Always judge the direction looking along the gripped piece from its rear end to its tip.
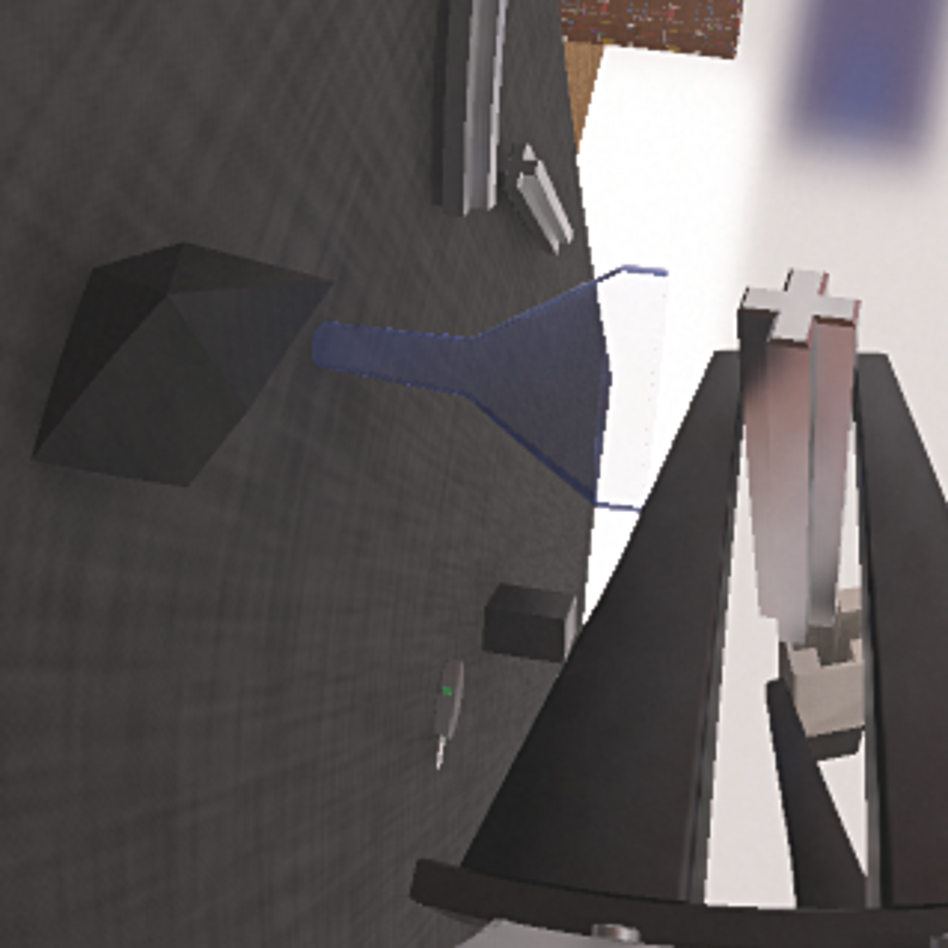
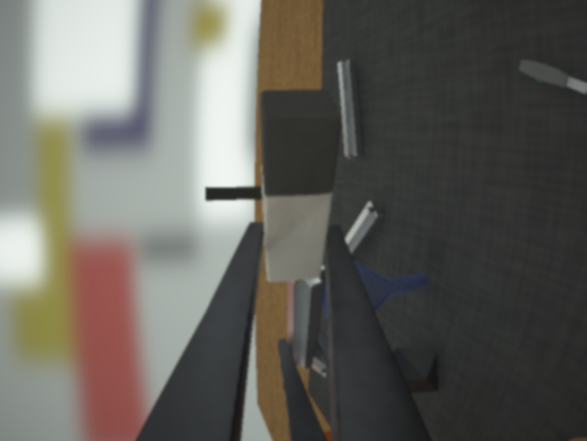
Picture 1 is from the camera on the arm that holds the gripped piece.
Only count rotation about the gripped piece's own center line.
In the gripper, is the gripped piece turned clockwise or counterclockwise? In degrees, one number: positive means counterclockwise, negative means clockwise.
-9

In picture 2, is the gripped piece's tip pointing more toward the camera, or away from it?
Toward
